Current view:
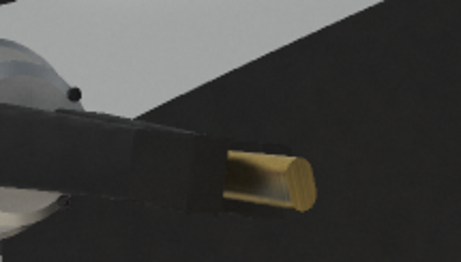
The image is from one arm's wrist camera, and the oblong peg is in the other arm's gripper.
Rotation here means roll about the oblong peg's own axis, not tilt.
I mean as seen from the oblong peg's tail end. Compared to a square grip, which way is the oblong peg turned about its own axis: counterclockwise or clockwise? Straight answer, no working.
Clockwise
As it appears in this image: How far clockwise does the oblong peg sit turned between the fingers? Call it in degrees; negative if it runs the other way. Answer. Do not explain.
-23
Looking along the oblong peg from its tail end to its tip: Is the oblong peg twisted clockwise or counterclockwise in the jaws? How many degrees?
23° clockwise
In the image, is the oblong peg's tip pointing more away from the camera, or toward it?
Toward
